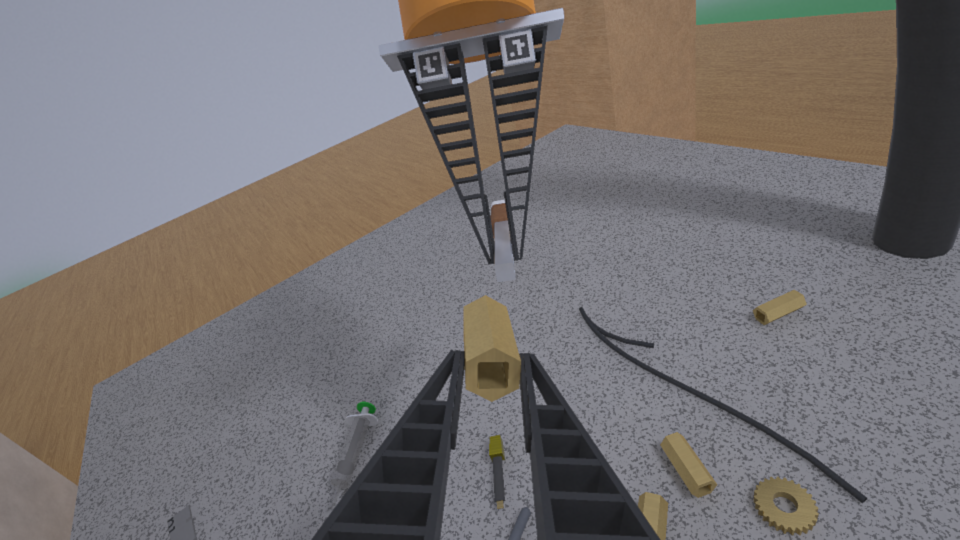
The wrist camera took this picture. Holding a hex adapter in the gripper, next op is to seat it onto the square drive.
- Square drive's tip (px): [505, 272]
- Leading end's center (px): [484, 317]
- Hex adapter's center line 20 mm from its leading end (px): [488, 341]
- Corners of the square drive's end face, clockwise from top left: [494, 265], [513, 262], [515, 279], [497, 282]
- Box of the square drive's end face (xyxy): [494, 262, 515, 282]
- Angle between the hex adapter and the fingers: 5.2 degrees
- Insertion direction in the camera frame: [0.03, -0.37, 0.93]
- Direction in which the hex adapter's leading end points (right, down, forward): [-0.05, -0.33, 0.94]
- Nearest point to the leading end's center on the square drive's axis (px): [507, 314]
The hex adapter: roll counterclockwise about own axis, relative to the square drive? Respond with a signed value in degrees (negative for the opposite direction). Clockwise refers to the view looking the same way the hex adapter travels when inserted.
-11.4
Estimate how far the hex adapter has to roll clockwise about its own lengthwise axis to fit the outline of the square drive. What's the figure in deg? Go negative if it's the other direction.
-11.4
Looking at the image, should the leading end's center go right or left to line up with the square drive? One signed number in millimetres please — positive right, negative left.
9.3
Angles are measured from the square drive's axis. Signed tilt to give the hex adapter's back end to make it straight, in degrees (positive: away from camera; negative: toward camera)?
+2.2°
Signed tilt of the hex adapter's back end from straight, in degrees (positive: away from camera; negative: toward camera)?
-2.2°
